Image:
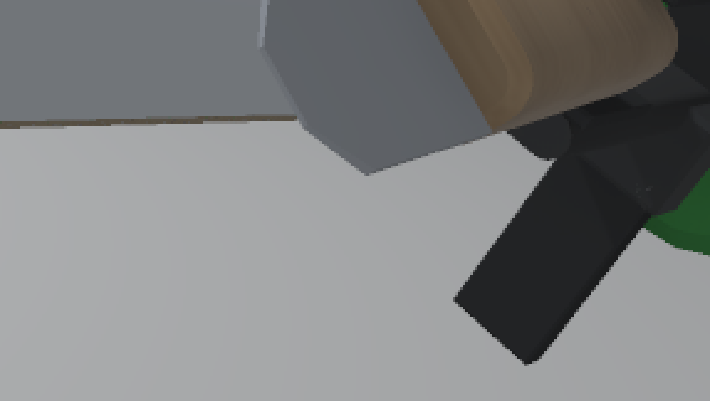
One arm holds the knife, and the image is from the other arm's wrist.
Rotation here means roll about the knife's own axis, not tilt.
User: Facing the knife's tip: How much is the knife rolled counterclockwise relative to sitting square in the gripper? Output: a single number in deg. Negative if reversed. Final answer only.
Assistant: -23
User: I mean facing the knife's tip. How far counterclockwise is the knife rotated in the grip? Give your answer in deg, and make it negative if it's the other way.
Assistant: -23
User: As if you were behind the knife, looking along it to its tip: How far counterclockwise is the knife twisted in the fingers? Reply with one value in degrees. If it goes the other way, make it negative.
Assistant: 23
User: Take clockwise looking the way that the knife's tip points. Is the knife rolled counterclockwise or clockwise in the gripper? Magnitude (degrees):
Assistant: counterclockwise, 23°
